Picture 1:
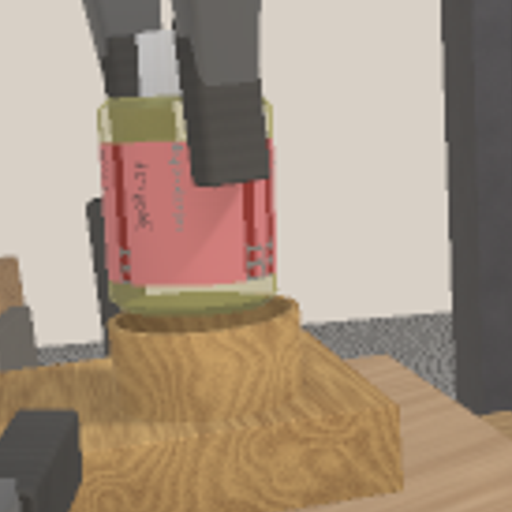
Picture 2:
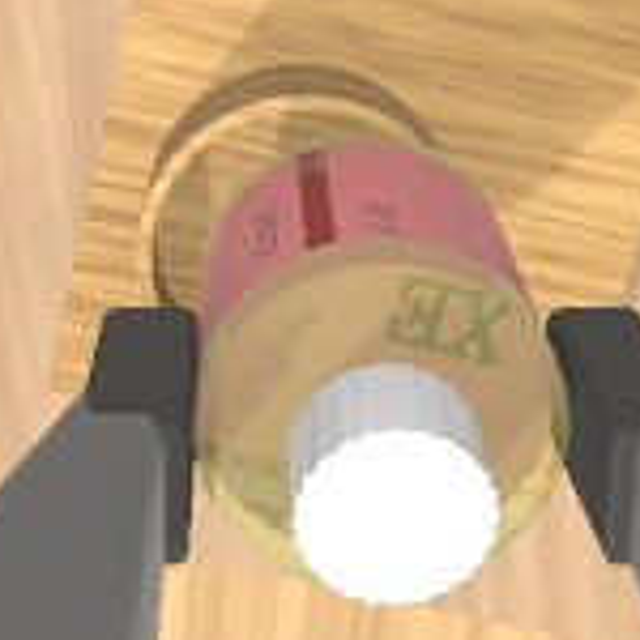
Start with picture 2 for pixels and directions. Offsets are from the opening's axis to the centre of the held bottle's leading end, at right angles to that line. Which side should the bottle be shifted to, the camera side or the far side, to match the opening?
The camera side, 1.4 mm.
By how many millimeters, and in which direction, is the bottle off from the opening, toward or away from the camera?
1.4 mm away from the camera
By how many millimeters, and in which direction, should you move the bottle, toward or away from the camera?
1.4 mm toward the camera
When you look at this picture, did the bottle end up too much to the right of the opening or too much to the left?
right
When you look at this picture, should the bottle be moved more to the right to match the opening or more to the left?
left
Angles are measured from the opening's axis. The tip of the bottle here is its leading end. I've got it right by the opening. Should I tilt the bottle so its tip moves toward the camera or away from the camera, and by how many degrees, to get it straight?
Tip away from the camera, 4°
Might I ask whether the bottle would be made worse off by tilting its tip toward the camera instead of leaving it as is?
Yes
